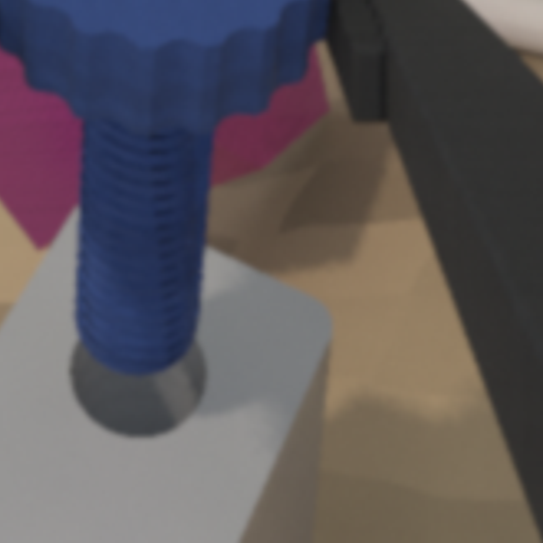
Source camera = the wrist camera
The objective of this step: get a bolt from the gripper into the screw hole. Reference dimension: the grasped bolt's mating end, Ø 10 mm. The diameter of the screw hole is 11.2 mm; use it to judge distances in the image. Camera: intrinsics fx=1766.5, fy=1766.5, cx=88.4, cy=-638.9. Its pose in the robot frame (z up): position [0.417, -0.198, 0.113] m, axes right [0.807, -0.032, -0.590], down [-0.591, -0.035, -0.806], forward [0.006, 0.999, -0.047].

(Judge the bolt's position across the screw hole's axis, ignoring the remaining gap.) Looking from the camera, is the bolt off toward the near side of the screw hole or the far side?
Near side

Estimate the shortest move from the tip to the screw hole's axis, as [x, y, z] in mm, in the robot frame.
[0.4, 0.6, 0.1]

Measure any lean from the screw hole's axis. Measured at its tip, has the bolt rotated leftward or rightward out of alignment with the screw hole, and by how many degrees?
Leftward, 1.5°

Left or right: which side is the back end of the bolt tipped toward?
Right

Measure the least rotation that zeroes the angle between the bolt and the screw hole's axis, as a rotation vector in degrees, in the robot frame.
[0, -1, -1]

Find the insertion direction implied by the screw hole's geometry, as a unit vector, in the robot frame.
[-0.52, 0.42, -0.74]
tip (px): (136, 320)
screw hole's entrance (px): (138, 370)
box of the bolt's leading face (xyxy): [76, 265, 196, 377]
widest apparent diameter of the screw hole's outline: 137 px
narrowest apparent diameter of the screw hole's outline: 130 px
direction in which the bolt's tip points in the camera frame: [-0.03, 0.89, 0.45]
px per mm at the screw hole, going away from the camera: 11.8
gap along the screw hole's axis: 7.2 mm
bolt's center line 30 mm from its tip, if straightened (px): (141, 48)
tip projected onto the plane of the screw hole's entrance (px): (135, 377)
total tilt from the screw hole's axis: 1.6°
